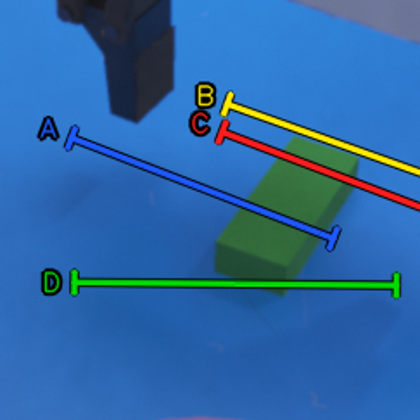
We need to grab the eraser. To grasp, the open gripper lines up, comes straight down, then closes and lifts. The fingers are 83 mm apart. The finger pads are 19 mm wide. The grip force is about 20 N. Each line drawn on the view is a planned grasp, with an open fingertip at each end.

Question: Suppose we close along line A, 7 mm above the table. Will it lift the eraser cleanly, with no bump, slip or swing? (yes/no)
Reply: yes
